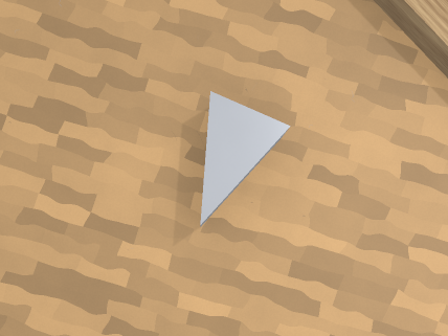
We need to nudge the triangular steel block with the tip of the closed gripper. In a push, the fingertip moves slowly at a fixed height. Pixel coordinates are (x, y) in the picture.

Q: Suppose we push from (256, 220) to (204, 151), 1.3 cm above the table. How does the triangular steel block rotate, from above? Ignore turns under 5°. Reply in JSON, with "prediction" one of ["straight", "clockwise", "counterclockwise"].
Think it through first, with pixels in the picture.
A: In the picture, it goes mostly up.
The center of mass is at (232, 152).
The push's line passes left of the center of mass.
Pushing up, left of the center of mass, turns it clockwise.
Answer: {"prediction": "clockwise"}
